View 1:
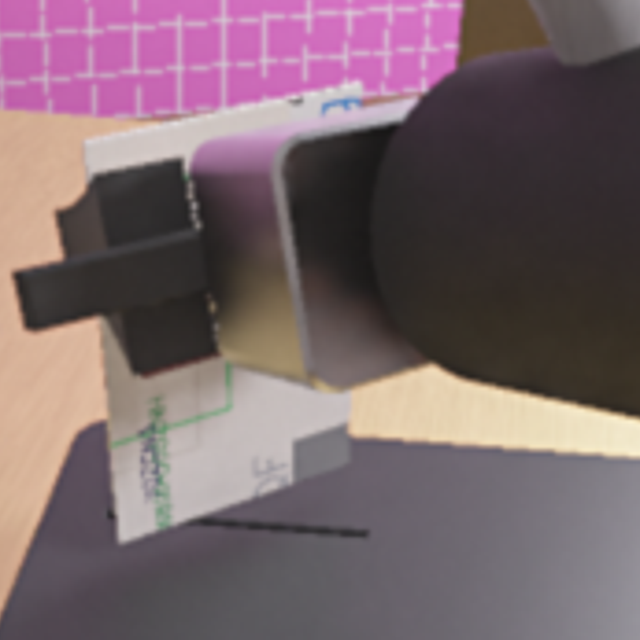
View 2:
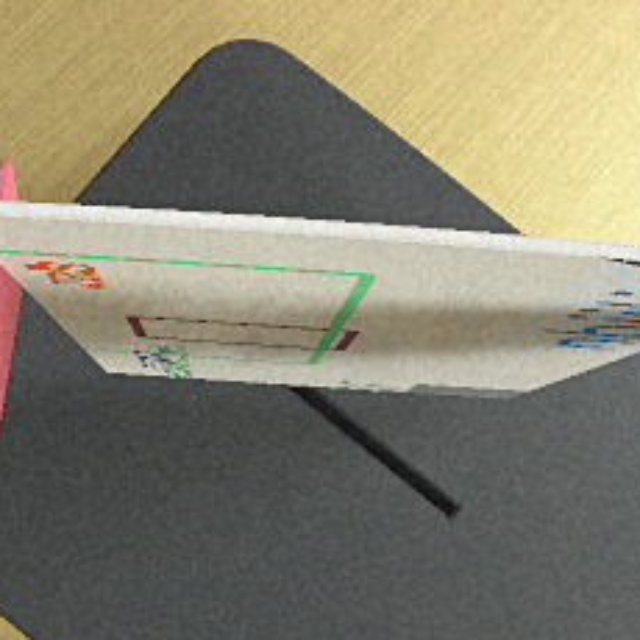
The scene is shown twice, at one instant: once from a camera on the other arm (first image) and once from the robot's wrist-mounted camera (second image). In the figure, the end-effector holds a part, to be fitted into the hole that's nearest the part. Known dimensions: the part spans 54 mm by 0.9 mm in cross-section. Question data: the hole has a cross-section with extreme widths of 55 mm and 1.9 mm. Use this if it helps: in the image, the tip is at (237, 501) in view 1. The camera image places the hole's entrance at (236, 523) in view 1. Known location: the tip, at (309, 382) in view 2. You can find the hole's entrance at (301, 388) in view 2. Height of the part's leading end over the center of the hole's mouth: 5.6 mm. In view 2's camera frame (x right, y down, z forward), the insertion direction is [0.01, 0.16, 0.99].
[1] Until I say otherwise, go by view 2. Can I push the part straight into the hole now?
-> Not yet. Tilt the part's tail end 3° right, pivoting on its tip. Roll it 35° clockwise, as seen from its tail end. Then slide it straight in.
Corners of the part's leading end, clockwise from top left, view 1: (124, 539), (341, 464), (343, 466), (126, 541)
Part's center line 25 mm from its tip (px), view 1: (235, 402)
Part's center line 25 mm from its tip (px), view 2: (325, 360)
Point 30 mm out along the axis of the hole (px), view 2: (331, 359)
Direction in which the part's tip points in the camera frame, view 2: [0.05, 0.14, 0.99]
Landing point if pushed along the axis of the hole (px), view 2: (304, 387)
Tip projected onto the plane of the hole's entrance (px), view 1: (237, 522)
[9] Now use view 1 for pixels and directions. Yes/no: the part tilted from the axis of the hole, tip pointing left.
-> No
